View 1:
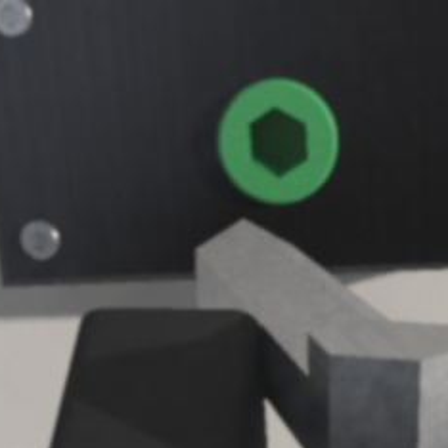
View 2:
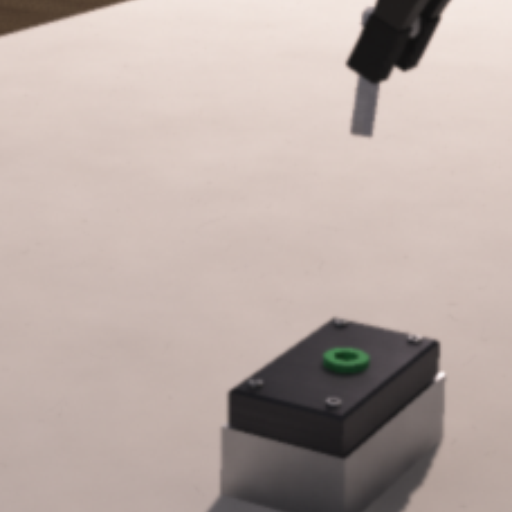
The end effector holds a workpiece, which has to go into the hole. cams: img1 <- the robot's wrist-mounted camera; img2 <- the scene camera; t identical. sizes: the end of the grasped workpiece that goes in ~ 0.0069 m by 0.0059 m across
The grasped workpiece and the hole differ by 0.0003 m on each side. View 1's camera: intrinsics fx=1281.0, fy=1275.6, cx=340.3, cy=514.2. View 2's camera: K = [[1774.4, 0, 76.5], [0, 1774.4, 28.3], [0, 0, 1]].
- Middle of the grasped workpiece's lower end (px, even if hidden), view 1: [243, 274]
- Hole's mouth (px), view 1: [276, 143]
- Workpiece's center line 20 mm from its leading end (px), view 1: [320, 351]
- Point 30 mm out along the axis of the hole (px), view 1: [255, 175]
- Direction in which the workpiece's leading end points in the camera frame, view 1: [-0.25, -0.35, 0.90]
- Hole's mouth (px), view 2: [346, 356]
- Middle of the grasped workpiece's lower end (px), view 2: [360, 136]
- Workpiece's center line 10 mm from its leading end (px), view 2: [366, 99]
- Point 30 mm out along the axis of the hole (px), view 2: [348, 254]
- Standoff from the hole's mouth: 64 mm
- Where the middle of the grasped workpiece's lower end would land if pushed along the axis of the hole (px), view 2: [355, 355]
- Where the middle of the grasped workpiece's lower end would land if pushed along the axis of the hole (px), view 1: [293, 162]

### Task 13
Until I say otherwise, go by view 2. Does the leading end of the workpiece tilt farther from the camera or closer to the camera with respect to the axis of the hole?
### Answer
Closer

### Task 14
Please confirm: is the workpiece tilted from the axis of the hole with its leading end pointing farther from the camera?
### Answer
No

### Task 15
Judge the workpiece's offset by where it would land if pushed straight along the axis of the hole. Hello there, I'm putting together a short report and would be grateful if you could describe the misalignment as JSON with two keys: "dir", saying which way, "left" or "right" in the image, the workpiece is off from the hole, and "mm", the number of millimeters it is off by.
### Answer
{"dir": "right", "mm": 3}

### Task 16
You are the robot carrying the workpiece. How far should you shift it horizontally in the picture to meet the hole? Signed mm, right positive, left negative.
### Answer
-3 mm

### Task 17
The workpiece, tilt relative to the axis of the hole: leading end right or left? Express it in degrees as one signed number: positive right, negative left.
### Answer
-7.0

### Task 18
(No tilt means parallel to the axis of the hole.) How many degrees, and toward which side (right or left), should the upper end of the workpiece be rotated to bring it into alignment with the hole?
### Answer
7.0° to the left

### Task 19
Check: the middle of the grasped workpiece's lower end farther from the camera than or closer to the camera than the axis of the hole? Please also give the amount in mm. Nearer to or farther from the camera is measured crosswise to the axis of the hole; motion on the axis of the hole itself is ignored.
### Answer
1 mm farther

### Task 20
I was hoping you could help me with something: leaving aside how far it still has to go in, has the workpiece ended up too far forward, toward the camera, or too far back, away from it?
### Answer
back
